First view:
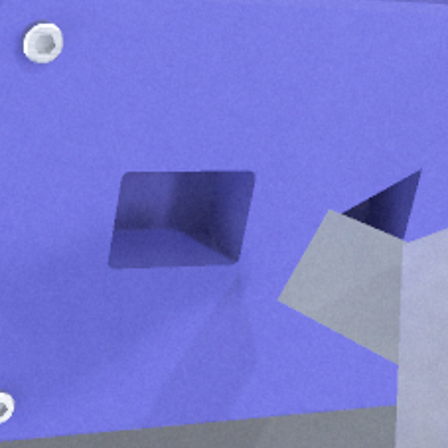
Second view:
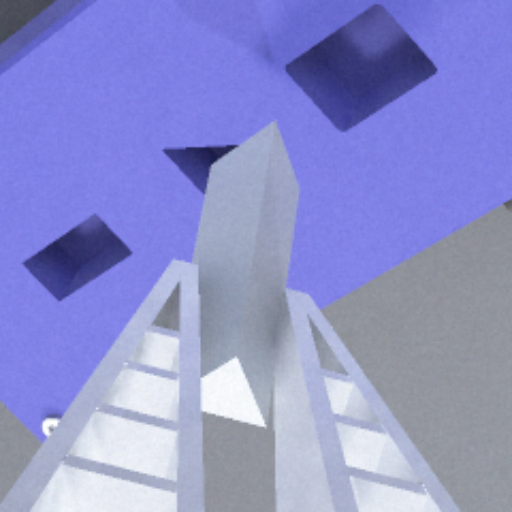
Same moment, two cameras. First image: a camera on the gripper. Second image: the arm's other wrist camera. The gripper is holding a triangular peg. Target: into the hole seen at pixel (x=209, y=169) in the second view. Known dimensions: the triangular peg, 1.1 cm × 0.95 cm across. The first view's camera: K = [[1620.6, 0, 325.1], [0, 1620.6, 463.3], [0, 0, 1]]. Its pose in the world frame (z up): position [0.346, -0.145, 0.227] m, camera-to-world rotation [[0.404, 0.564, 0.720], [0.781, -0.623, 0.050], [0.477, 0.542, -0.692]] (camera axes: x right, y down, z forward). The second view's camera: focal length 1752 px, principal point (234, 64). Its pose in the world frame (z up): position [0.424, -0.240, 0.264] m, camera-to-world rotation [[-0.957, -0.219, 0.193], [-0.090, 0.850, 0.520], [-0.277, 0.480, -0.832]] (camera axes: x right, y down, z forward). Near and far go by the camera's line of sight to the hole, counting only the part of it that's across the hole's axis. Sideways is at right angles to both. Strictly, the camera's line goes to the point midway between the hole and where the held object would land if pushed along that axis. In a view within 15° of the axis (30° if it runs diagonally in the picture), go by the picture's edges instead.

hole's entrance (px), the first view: (385, 215)
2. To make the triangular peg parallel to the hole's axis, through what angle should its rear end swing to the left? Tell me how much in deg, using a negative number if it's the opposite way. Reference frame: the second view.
12
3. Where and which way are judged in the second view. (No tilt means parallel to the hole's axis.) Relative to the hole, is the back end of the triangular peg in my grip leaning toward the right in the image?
Yes
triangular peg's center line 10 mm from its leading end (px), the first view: (374, 292)
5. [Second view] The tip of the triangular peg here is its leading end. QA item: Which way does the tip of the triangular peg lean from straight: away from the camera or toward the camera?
The tip leans 5° toward the camera.
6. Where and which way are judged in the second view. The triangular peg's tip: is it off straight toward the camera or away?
Toward, by 5°.
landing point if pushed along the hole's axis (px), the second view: (284, 112)
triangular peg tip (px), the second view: (262, 158)
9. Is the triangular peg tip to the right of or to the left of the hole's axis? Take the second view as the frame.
right
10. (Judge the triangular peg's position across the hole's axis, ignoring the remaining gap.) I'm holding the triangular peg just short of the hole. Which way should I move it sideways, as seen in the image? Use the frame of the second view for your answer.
Left.
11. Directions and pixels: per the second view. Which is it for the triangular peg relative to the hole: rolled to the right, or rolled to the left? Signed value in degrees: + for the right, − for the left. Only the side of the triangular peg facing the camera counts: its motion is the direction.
-31
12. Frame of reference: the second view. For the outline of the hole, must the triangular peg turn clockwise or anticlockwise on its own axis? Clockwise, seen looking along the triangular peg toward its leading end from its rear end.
clockwise
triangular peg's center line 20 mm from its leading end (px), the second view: (241, 281)
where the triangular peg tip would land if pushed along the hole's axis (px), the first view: (278, 223)
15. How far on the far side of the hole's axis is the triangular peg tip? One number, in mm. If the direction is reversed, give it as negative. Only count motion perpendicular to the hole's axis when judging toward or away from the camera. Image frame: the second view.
-13.1
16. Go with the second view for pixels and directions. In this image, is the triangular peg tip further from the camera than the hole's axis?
no
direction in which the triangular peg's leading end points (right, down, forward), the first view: [-0.51, -0.34, 0.79]
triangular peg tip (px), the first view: (324, 268)
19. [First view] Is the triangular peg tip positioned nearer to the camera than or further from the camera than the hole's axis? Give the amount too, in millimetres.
11.0 mm nearer
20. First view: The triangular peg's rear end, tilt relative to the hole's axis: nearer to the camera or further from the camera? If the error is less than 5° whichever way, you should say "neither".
nearer
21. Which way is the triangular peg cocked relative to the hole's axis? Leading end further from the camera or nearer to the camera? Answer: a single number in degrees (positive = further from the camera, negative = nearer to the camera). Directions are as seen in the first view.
8
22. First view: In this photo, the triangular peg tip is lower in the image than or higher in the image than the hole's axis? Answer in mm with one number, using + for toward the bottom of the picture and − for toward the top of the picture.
8.7
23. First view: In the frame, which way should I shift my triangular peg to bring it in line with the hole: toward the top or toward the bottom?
top
